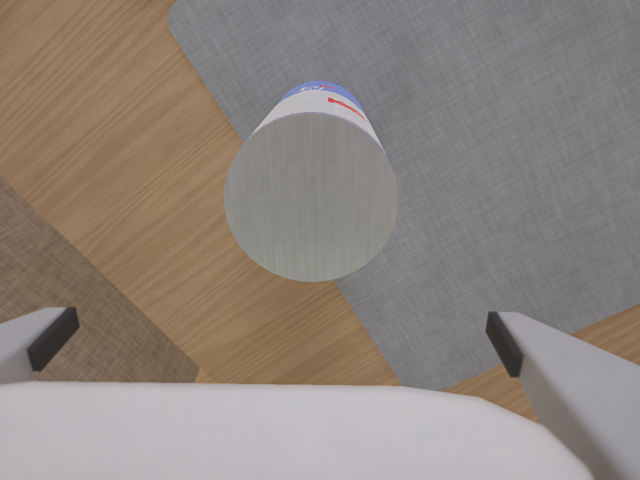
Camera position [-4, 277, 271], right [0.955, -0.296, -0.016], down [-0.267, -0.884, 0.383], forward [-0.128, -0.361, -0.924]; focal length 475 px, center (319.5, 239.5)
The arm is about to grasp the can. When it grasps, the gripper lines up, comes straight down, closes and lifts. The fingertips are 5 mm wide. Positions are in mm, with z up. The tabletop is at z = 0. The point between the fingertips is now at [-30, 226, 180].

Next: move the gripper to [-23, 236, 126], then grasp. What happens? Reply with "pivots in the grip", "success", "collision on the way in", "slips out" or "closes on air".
success

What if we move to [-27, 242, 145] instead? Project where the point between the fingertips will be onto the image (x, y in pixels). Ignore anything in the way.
[286, 202]

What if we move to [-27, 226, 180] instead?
[293, 315]

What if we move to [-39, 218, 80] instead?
[288, 213]

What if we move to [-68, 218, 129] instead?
[196, 284]
